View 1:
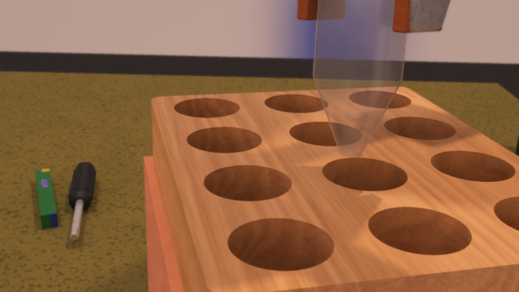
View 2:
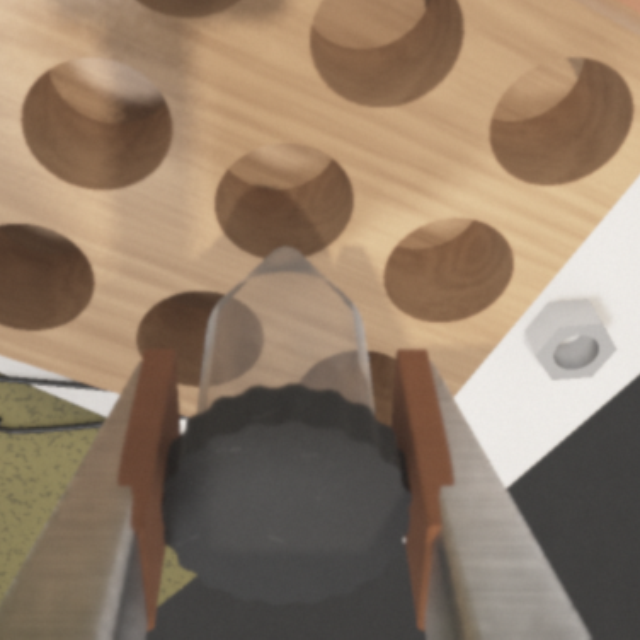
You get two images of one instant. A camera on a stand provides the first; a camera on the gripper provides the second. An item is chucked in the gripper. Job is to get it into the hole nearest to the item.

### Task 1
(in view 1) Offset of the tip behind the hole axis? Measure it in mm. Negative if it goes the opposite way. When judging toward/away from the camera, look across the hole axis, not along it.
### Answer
-6.0
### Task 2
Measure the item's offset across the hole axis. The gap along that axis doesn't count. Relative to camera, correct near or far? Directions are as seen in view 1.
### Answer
Far
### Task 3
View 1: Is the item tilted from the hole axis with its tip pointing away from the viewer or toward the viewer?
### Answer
toward
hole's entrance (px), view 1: (364,173)
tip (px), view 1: (350,154)
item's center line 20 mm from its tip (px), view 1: (355,93)
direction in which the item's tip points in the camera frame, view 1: [-0.04, 0.96, 0.26]
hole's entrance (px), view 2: (284,204)
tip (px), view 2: (285,261)
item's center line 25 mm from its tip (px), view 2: (285,339)
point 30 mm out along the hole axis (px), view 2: (293,299)
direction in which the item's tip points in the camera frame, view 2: [0.00, -0.46, 0.89]
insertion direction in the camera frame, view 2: [-0.06, -0.52, 0.85]
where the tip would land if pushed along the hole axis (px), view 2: (283,236)
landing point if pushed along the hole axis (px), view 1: (348,179)
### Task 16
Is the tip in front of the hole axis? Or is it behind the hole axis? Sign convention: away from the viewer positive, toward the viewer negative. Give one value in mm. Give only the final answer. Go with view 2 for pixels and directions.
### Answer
7.8
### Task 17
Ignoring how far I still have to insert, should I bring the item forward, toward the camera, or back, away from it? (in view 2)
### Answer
I should bring it forward.
